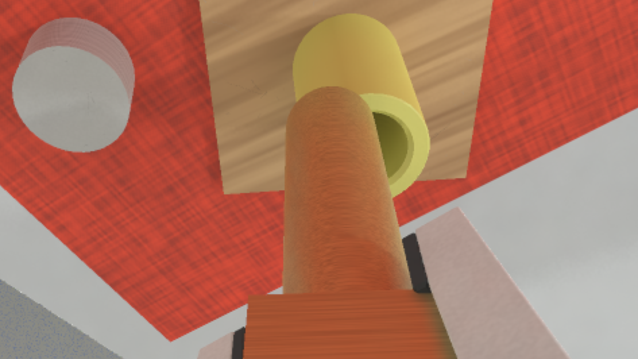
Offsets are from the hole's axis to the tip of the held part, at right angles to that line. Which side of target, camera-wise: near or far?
Near.
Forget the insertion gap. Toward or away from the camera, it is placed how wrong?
Too much toward the camera
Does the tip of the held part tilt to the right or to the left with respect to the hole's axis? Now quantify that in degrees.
right, 1°
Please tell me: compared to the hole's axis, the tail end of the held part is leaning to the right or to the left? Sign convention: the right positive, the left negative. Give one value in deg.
-1
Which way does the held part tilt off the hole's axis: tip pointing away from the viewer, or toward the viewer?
away
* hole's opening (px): [366, 153]
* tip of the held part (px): [330, 131]
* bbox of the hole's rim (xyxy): [325, 114, 408, 189]
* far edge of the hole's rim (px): [373, 188]
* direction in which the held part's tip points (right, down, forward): [0.00, -0.62, 0.78]
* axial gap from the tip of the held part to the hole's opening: 8 mm
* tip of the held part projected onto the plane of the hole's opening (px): [327, 115]
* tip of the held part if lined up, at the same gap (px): [370, 169]
